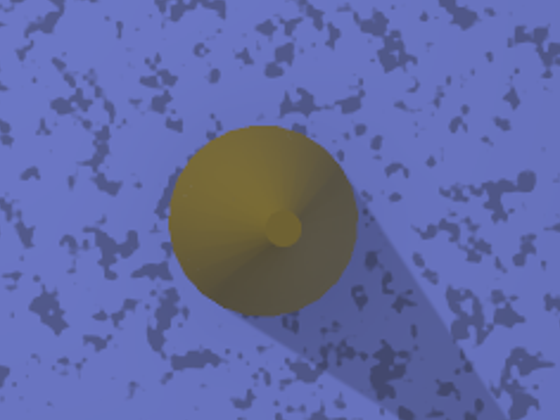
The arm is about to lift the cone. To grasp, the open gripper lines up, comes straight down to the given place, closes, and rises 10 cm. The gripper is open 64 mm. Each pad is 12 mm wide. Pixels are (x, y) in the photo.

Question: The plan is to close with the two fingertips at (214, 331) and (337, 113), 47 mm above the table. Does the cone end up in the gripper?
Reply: Yes.
